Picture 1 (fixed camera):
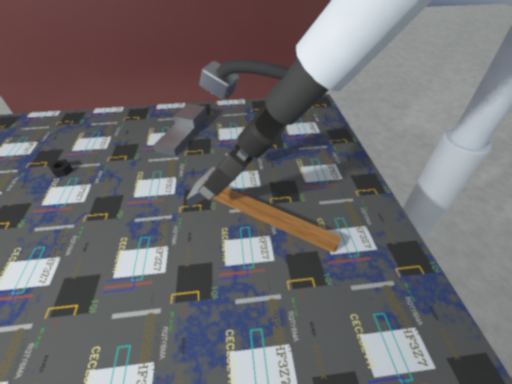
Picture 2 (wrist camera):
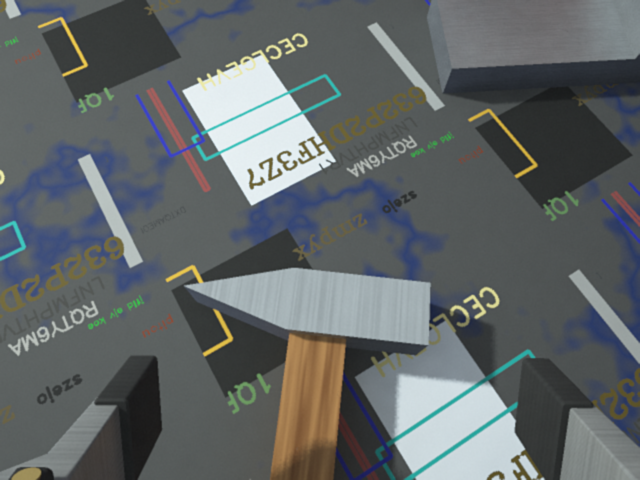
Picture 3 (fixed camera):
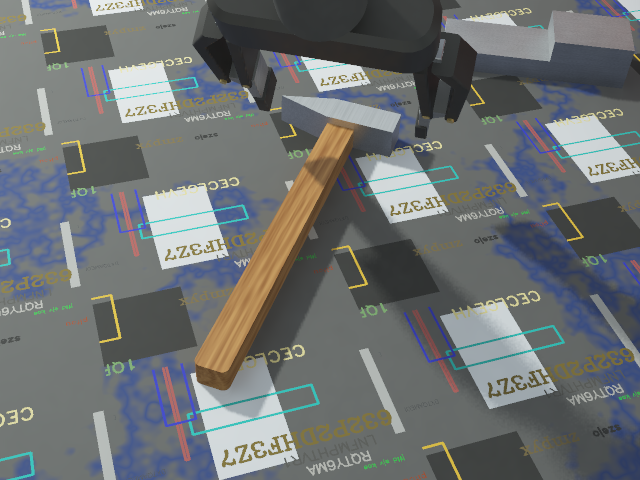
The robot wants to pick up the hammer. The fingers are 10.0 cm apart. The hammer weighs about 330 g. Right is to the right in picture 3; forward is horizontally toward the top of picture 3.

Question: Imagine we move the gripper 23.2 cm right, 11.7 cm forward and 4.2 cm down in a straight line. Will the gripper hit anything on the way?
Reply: Yes
